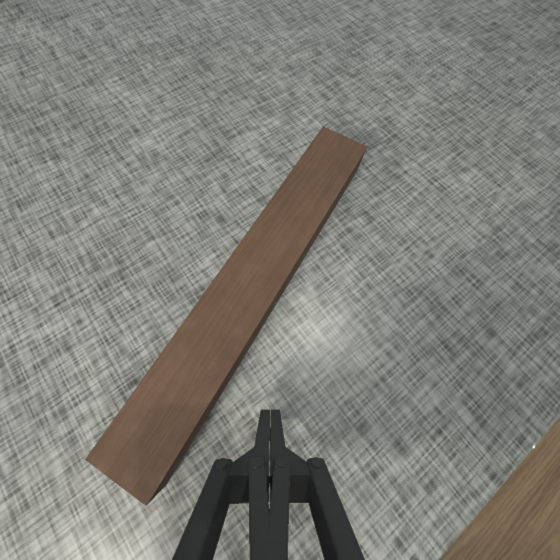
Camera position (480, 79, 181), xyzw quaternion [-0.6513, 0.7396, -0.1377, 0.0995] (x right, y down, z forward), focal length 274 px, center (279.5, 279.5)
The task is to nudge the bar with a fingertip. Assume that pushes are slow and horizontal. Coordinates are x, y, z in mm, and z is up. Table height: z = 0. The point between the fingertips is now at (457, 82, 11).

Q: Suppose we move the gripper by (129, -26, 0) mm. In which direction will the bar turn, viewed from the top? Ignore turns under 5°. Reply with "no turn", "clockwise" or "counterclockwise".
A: counterclockwise
